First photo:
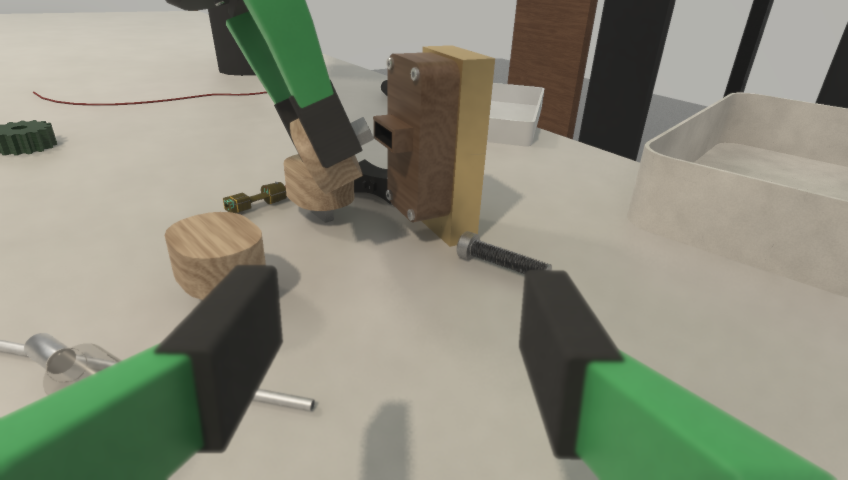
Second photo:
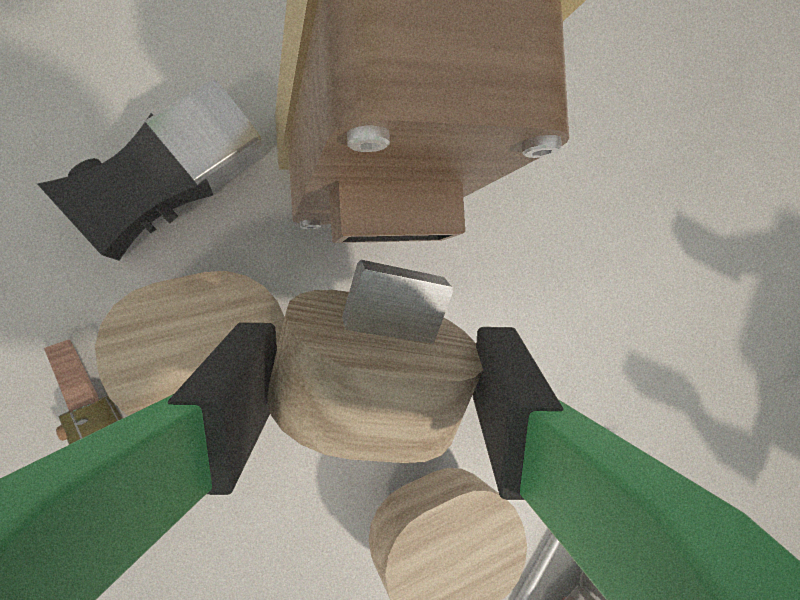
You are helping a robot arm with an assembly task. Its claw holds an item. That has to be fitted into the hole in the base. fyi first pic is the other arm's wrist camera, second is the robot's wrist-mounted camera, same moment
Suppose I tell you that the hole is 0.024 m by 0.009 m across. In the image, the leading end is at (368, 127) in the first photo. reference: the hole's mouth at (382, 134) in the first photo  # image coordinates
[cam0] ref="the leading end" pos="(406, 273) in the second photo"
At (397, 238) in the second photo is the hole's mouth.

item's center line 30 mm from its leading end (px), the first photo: (318, 153)
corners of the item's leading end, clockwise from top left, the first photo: (363, 116), (368, 126), (374, 138), (369, 129)
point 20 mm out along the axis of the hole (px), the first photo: (347, 138)
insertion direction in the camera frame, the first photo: [0.89, -0.19, 0.42]
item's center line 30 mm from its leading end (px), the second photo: (369, 386)
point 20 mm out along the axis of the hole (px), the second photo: (402, 326)
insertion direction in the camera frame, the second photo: [-0.06, -1.00, -0.01]
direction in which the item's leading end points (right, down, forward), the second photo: [0.29, -0.89, -0.36]
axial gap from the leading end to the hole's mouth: 8 mm
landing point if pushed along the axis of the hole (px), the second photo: (404, 235)
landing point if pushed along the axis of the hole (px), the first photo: (383, 126)
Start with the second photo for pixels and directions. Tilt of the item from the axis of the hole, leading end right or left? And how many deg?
right, 20.3°
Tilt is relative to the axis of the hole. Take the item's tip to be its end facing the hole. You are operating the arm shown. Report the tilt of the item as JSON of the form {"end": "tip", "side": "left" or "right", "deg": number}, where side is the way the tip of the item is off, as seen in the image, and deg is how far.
{"end": "tip", "side": "right", "deg": 20.3}
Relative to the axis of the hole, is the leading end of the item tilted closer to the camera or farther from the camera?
closer
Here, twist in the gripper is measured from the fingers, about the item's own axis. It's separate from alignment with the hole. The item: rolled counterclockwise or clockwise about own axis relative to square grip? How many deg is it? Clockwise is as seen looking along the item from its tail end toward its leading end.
clockwise, 13.9°
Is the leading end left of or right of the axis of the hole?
right
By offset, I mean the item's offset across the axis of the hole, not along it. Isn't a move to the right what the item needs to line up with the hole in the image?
No
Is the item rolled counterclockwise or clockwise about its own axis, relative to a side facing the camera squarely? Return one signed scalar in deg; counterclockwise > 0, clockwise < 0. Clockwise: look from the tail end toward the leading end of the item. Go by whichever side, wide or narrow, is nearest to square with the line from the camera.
-20.1
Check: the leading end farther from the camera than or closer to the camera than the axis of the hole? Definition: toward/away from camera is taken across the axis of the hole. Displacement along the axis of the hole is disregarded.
closer
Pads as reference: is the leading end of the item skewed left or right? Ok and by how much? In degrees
right, 15.9°
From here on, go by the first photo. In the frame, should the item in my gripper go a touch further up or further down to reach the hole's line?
down
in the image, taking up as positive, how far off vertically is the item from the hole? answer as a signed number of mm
+4 mm
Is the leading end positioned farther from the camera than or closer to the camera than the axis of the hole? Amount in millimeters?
closer, 2 mm
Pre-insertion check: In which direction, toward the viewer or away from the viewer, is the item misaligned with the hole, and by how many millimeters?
Toward the viewer, 2 mm
